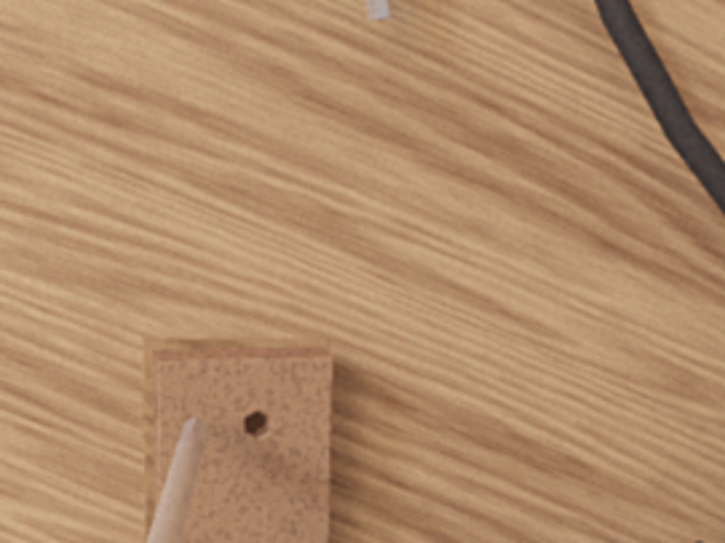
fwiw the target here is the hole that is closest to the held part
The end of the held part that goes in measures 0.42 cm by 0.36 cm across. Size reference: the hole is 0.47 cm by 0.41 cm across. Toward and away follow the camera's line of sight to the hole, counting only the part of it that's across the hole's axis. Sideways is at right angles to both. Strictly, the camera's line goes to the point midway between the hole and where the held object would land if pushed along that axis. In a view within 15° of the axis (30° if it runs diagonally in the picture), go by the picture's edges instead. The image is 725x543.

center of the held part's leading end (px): (196, 428)
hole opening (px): (257, 425)
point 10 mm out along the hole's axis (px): (267, 441)
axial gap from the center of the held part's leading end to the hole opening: 7.1 mm
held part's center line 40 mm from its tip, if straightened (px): (228, 504)
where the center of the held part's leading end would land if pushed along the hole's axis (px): (191, 417)

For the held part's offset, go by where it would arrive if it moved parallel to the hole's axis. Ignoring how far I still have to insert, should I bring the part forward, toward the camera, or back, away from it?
I should bring it back.

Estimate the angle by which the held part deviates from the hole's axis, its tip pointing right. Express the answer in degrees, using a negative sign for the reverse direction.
10

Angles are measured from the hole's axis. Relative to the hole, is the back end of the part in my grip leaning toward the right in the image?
No
